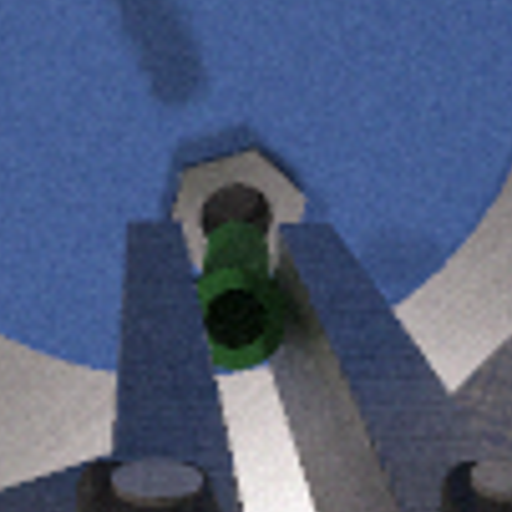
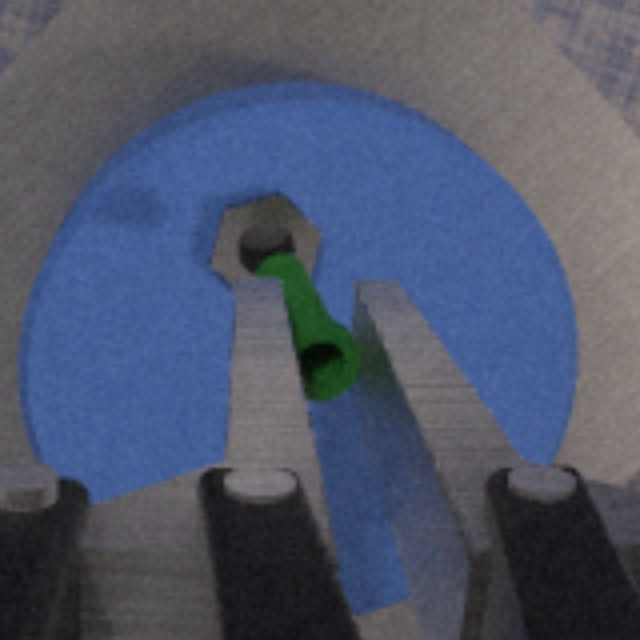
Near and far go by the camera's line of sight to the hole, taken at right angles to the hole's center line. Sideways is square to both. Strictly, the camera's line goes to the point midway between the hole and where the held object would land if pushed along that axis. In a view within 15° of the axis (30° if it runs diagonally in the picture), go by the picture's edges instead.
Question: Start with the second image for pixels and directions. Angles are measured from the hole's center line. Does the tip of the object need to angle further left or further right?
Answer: Further right
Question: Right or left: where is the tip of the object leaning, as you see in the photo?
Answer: left
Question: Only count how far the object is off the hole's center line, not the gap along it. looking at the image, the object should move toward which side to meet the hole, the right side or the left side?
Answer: the left side
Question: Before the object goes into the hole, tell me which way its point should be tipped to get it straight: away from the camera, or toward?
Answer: Away
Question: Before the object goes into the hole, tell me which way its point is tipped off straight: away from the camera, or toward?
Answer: Toward
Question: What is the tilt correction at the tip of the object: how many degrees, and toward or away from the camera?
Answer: 4° away from the camera
